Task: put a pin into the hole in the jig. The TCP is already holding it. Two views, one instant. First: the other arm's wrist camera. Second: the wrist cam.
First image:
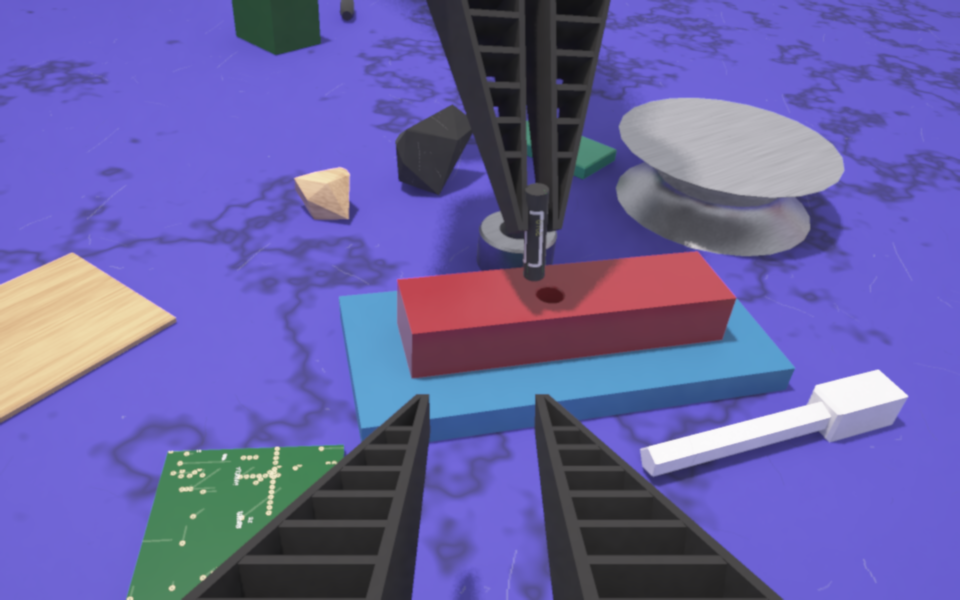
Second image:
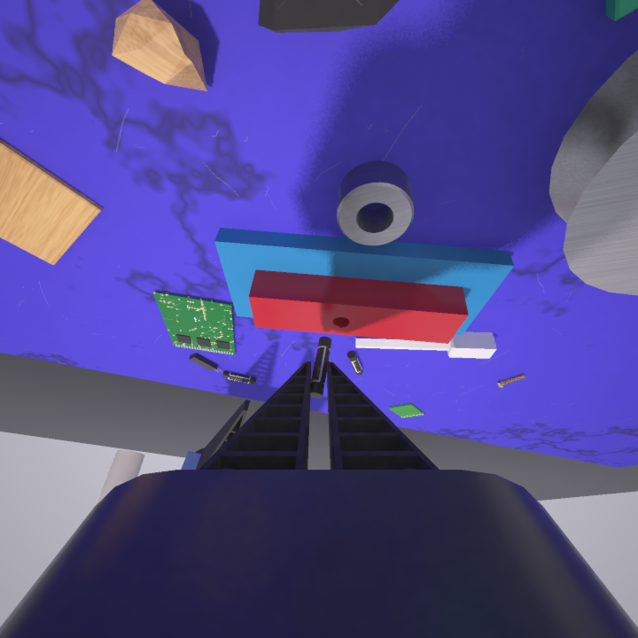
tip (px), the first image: (533, 274)
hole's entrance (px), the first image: (550, 294)
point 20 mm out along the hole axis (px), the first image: (558, 238)
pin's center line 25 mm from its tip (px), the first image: (536, 201)
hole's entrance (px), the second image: (341, 322)
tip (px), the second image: (325, 339)
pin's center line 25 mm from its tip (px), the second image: (316, 387)
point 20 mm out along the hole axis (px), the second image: (339, 358)
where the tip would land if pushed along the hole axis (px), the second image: (326, 323)
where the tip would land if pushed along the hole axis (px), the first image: (530, 300)
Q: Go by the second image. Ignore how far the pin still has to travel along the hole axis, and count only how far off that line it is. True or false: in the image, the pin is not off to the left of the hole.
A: False
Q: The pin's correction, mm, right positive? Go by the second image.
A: 7.0 mm
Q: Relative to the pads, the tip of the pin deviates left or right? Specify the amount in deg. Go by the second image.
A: right, 10 degrees
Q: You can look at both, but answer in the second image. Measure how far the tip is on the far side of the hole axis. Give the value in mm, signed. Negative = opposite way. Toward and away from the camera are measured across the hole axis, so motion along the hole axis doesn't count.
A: +1.8
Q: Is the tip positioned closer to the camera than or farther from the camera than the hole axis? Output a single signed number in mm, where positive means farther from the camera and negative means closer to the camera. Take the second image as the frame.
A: +1.8
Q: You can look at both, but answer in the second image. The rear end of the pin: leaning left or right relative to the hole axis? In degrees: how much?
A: left, 5 degrees
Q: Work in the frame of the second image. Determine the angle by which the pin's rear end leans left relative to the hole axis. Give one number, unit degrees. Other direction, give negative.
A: +5
